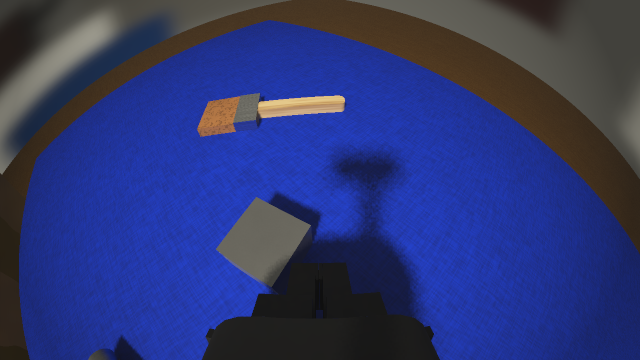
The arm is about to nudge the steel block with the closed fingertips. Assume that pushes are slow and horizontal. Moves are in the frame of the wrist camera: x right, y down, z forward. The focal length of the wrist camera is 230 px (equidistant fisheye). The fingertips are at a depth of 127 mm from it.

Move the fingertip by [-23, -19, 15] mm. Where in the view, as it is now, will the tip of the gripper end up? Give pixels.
[283, 241]

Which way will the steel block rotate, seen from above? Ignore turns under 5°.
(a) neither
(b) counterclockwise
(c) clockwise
b
